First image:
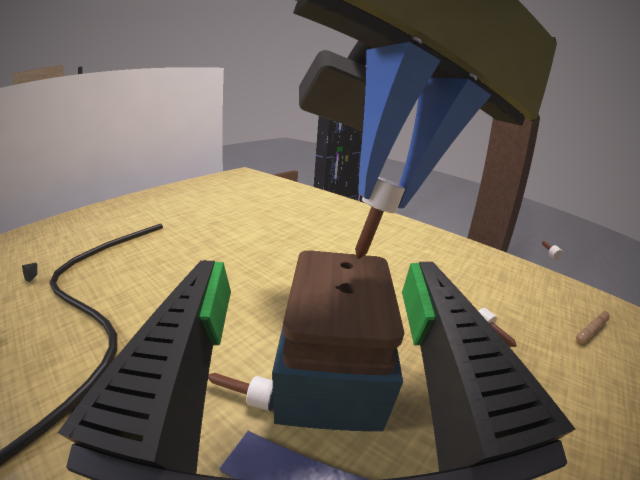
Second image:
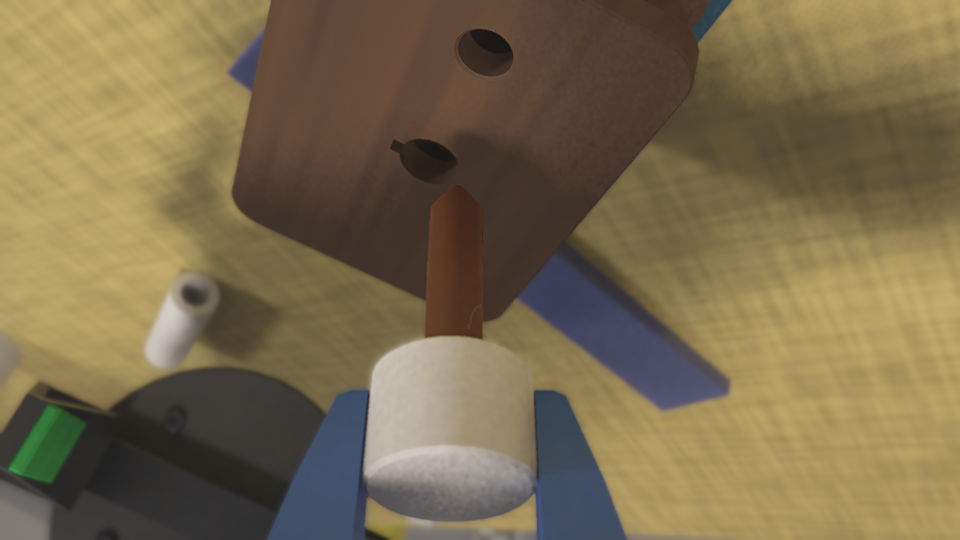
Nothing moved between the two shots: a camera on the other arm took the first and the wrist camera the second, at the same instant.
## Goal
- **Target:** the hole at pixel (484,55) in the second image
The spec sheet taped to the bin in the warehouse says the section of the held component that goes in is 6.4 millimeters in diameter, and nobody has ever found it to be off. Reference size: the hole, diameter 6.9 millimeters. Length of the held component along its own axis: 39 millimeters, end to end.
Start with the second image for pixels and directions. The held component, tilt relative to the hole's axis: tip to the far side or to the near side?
far side
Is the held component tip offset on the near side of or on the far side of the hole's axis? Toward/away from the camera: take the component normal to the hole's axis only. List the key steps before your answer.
The second image: tip at (457, 190), hole at (484, 55)
The first image: tip at (358, 257), hole at (346, 265)
Let g be the gap along the axis, d the offset away from the second image's camera, and s the offset to the right in the second image
s ≈ 3.2 mm
In the second image it looks 16.2 mm out along the axis: 0.66 g + 0.75 d - 0.02 s = 16.2
In the first image it looks 4.2 mm out along the axis: 0.87 g - 0.49 d + 0.08 s = 4.2
Solving: g = 11.2 mm, d = 11.8 mm
Final answer: far side
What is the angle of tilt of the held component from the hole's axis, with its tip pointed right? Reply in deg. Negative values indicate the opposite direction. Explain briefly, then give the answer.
Tip at (457, 190)
30 mm back along its center line: (452, 403)
If it were straight, that would be at (374, 396)
The difference has a component of 73.4 px right
At about 9.72 px/mm, that's 73.4 / 9.72 = 7.6 mm
Its tail end leans asin(7.6 / 30) = 15° that way, so its tip points left
Final answer: -15
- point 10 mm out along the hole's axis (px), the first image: (349, 248)
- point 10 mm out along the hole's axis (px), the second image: (461, 110)
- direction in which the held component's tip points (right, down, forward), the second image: [0.00, -0.78, 0.62]
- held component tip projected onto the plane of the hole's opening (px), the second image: (481, 129)
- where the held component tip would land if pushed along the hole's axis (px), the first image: (355, 277)
